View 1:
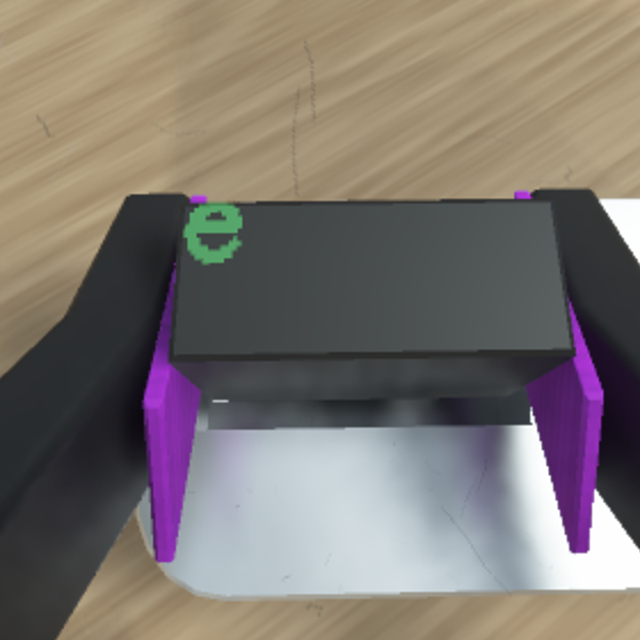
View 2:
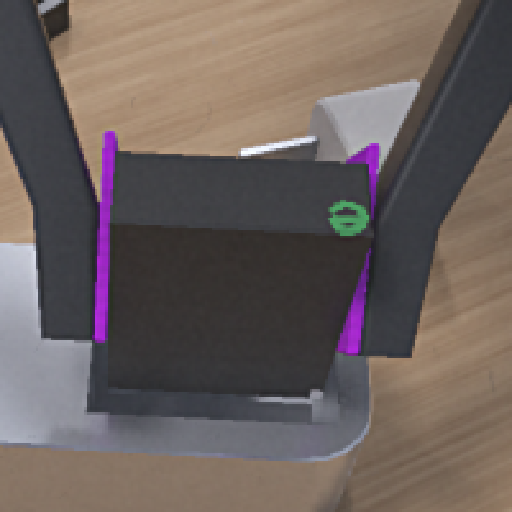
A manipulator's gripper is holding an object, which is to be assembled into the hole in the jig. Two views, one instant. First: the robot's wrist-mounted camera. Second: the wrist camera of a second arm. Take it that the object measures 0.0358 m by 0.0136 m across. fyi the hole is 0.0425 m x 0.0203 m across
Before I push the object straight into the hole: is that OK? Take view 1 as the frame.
Yes. It's lined up and straight, so guide it straight in.
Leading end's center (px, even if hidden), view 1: (358, 338)
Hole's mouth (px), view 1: (357, 336)
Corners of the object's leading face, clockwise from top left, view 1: (224, 287), (489, 283), (500, 392), (219, 397)
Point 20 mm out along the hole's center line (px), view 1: (363, 309)
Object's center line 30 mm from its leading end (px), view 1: (366, 294)
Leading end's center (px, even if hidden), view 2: (213, 362)
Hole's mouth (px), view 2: (213, 370)
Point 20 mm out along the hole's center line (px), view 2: (225, 293)
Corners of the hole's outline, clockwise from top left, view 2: (93, 317), (335, 329), (339, 426), (85, 412)
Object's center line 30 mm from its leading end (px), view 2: (233, 239)
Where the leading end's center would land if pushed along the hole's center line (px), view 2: (212, 367)
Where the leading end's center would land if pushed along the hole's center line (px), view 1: (358, 340)
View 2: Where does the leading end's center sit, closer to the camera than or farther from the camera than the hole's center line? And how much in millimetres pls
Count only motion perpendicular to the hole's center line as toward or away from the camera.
Farther, 0.5 mm
